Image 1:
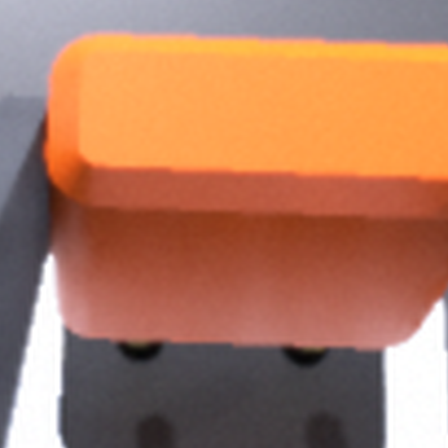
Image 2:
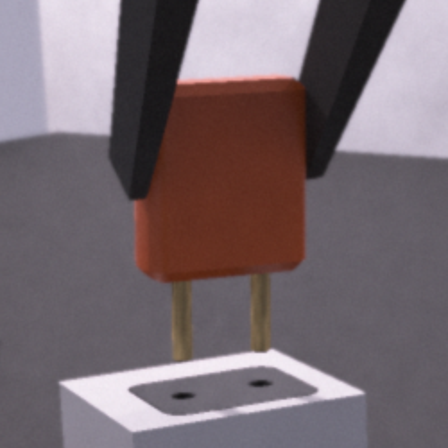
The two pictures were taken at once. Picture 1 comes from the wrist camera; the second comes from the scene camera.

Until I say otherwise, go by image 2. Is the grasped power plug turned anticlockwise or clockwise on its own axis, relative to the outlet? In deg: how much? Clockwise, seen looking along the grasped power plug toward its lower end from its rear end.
0°
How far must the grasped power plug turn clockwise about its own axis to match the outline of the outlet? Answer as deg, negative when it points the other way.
0
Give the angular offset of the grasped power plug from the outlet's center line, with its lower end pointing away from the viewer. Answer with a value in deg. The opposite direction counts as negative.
-1
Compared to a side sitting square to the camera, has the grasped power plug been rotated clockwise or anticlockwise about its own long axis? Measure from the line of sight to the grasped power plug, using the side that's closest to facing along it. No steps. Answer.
anticlockwise
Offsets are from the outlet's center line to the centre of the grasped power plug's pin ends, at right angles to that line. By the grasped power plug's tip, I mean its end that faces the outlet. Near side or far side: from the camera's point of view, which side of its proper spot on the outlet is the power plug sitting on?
Near side
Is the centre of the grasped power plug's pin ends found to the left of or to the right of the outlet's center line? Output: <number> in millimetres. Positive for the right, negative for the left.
0
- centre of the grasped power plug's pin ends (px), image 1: (224, 330)
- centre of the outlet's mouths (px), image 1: (222, 342)
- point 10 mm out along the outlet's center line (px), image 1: (225, 316)
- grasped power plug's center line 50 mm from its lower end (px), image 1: (267, 164)
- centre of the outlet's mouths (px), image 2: (222, 389)
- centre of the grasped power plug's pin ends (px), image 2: (222, 356)
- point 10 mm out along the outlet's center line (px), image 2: (220, 346)
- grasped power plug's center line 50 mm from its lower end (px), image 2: (219, 131)
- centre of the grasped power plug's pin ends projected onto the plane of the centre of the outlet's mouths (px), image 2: (223, 390)
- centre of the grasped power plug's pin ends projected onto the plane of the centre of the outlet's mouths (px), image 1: (222, 350)
